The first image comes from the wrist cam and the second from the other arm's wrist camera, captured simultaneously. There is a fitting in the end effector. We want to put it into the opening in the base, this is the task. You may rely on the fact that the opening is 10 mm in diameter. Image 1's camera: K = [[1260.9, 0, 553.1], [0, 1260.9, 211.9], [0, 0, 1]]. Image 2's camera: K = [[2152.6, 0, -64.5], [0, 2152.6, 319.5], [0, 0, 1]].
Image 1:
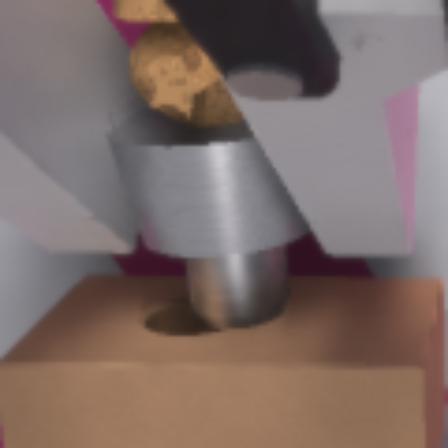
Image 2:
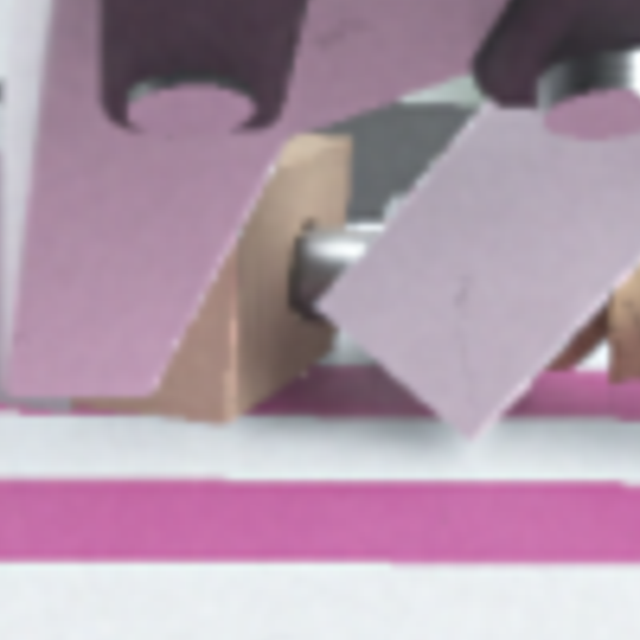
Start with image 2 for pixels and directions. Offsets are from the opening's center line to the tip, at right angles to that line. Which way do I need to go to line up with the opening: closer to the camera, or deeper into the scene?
Deeper into the scene.

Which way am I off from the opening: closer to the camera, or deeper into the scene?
Closer to the camera.

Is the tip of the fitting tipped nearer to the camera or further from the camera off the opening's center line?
Nearer

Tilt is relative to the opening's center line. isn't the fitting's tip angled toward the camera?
yes
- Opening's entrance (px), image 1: (196, 314)
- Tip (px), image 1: (243, 313)
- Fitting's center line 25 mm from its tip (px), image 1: (211, 70)
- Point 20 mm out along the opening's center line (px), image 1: (180, 122)
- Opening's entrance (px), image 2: (306, 269)
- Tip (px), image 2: (297, 272)
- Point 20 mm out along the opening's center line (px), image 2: (503, 290)
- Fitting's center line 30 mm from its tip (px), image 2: (606, 299)
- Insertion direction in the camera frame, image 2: [-0.91, -0.11, 0.41]
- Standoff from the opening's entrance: 0.4 mm
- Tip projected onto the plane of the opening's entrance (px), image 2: (293, 272)
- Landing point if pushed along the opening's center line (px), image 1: (243, 316)

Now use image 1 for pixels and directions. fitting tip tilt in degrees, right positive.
3

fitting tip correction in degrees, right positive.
-3
